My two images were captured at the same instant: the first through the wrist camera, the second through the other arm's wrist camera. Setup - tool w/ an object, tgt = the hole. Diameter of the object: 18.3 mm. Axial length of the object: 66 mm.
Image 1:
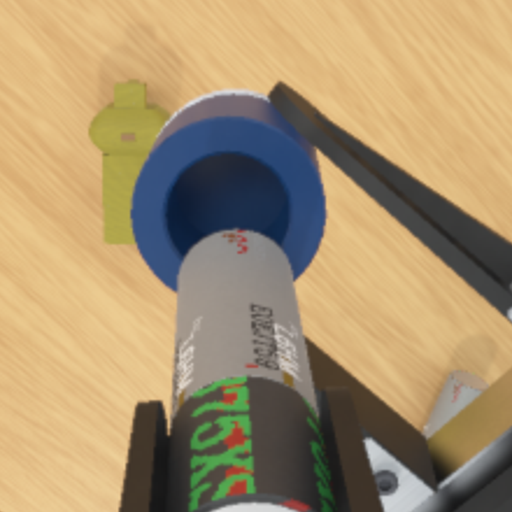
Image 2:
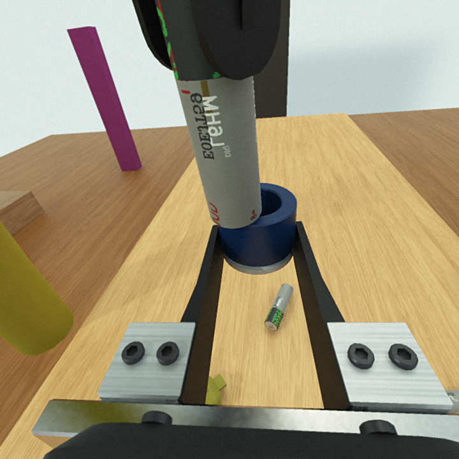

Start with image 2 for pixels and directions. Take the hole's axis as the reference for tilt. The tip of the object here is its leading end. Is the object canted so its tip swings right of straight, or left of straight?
Right

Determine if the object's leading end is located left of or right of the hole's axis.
Left

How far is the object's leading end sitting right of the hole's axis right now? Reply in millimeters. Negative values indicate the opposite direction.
-7.4

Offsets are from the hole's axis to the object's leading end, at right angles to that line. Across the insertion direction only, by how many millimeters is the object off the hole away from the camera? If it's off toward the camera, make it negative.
-7.3 mm

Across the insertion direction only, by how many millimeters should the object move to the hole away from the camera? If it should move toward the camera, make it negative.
+7.3 mm

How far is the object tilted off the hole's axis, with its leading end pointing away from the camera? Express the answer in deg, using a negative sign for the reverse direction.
6
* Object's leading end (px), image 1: (235, 282)
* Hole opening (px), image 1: (227, 217)
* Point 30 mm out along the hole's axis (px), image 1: (217, 286)
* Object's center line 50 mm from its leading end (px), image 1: (246, 474)
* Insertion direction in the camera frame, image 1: [0.12, -0.48, 0.87]
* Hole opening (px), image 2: (255, 201)
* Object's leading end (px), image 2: (235, 211)
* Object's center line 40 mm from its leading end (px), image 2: (215, 85)
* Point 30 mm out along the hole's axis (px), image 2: (251, 116)
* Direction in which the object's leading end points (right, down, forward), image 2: [0.13, 0.72, 0.68]
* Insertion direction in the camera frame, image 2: [0.10, 0.79, 0.60]
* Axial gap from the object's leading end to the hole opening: 1.1 mm
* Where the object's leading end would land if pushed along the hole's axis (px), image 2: (235, 213)
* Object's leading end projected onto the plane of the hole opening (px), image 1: (235, 280)
